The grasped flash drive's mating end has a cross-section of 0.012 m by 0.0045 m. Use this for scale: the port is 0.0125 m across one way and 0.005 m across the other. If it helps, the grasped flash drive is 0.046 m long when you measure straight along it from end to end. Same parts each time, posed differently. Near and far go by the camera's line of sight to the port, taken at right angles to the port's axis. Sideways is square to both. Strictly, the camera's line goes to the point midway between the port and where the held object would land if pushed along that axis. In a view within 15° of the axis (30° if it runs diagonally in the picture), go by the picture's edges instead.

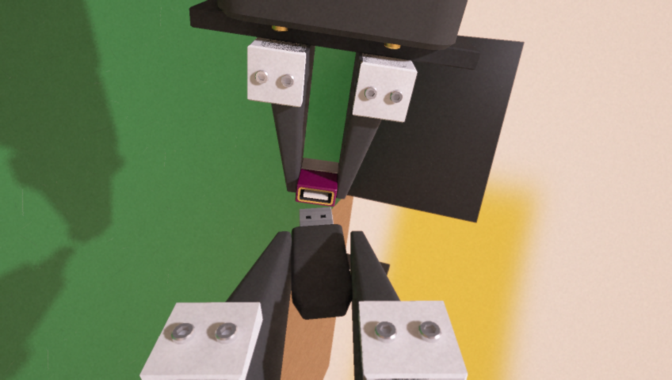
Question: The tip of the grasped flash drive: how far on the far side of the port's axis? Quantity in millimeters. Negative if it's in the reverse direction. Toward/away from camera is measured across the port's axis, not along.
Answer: 2

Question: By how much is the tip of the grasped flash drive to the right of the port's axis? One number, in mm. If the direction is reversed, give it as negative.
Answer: 1

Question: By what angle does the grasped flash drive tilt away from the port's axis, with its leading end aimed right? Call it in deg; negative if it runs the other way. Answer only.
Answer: -8

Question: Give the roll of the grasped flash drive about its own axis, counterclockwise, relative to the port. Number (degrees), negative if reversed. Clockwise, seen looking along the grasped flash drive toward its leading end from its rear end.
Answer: 9

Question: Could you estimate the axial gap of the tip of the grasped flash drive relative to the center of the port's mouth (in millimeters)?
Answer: 8

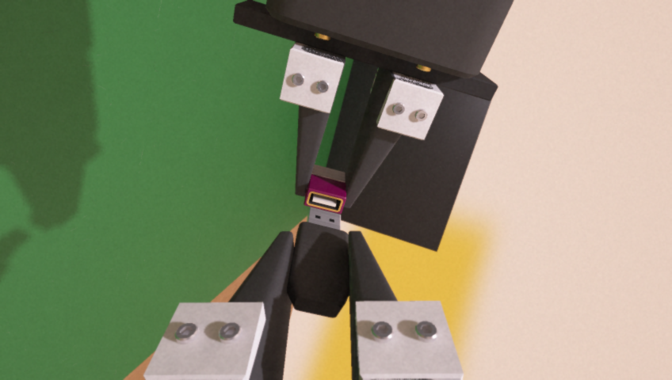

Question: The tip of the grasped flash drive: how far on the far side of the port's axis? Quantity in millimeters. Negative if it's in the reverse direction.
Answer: 0

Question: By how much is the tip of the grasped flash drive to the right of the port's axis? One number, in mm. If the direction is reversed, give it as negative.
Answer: 0

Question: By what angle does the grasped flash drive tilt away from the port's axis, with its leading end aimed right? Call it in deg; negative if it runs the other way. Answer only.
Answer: 0

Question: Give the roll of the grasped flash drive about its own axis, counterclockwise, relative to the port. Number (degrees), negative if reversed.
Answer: 0

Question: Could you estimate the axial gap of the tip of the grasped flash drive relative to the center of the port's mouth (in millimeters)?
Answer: 10

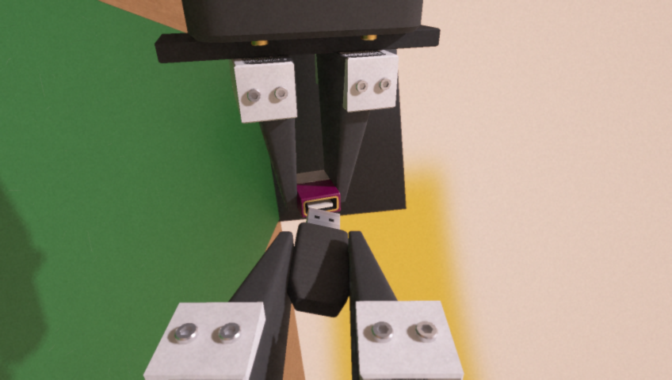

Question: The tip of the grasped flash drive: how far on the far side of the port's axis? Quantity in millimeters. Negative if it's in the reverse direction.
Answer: 2

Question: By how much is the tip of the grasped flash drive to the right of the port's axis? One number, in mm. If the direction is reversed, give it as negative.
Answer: -1

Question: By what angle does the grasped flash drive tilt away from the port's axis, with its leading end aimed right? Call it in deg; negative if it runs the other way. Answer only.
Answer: 17

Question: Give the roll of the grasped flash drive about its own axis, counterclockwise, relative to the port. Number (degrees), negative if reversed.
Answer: -15

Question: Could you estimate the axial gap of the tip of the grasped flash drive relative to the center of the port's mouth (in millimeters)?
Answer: 4

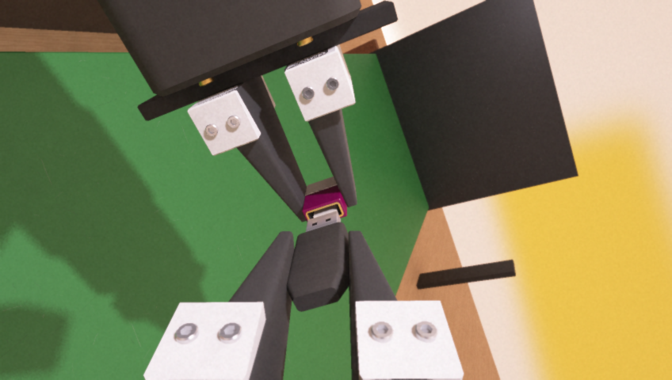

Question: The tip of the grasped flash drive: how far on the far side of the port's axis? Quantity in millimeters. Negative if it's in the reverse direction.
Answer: 1

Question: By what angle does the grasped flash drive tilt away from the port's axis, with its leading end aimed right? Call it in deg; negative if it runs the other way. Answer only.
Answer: 1

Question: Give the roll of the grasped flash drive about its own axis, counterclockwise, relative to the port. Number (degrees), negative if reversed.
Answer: -1

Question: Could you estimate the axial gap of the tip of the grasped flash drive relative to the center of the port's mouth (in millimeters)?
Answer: 2

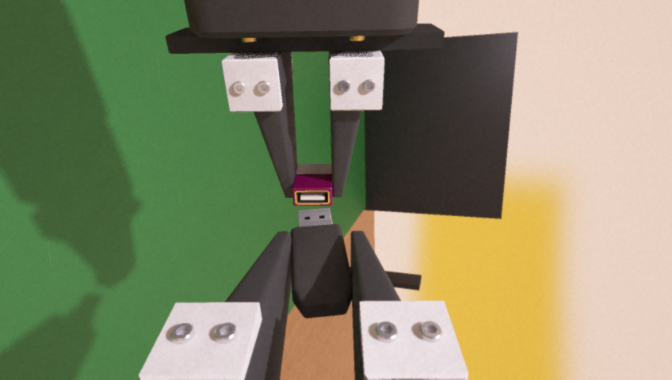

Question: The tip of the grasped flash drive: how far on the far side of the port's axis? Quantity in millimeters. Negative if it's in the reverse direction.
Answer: 1

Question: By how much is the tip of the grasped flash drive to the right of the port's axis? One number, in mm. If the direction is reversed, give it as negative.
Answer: 1

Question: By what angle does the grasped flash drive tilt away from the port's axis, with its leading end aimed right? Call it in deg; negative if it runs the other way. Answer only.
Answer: -7

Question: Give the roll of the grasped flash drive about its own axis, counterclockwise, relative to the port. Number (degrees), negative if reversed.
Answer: 0

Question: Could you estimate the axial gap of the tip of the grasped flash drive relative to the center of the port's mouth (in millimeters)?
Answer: 11
